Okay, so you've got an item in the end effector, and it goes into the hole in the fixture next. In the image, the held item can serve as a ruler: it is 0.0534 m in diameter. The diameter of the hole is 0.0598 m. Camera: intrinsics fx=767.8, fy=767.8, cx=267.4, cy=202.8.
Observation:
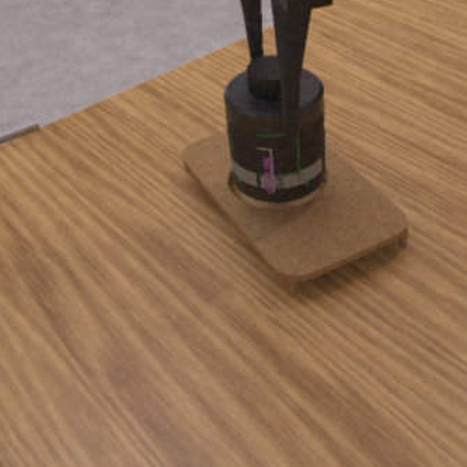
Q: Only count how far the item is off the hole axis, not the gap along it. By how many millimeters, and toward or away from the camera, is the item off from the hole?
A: 10.8 mm toward the camera.

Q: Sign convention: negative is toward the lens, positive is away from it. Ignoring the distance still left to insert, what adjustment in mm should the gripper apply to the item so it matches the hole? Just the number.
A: 10.8
